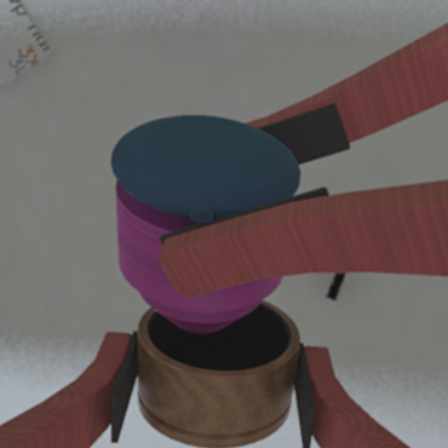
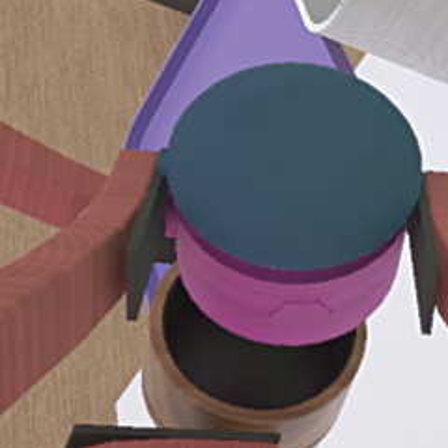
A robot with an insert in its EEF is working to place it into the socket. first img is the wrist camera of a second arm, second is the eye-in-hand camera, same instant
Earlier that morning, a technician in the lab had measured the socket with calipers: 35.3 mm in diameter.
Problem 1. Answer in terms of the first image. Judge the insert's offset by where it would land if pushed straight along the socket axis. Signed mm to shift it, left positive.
-5.4 mm

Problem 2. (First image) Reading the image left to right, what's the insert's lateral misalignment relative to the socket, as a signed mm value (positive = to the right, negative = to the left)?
-5.4 mm

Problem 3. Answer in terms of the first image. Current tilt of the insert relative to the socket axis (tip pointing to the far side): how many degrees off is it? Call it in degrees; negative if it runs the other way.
7

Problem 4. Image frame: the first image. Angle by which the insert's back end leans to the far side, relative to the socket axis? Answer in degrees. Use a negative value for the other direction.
-7

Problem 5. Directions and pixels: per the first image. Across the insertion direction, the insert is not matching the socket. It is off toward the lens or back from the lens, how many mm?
Back from the lens, 5.1 mm.

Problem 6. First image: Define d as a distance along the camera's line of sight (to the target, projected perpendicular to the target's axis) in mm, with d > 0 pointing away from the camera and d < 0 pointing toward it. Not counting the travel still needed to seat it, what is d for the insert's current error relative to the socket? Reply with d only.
5.1
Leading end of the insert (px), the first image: [200, 314]
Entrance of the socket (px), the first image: [220, 329]
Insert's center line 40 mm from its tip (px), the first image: [207, 174]
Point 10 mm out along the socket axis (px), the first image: [222, 295]
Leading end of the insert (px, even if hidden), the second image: [286, 294]
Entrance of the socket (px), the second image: [261, 321]
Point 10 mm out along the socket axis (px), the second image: [269, 293]
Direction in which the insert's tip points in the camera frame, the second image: [-0.15, 0.61, 0.77]
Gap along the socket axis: 0.0011 m
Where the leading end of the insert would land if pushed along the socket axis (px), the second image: [286, 296]
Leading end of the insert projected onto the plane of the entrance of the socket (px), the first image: [200, 317]

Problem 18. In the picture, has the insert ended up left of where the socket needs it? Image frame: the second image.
No

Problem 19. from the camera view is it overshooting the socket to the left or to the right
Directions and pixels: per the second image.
to the right
